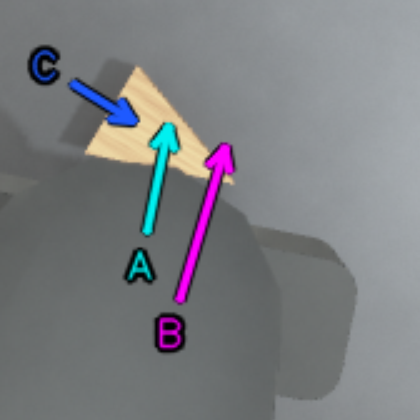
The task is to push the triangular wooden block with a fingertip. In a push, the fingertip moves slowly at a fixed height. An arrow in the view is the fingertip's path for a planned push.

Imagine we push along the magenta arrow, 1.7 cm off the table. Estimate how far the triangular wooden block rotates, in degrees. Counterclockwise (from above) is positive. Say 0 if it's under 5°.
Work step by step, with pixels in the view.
The push goes from (179, 299) to (225, 148).
In the view, it goes mostly up.
The center of mass is at (153, 132).
The push's line passes right of the center of mass.
Pushing up, right of the center of mass, turns it counterclockwise.
Answer: 26
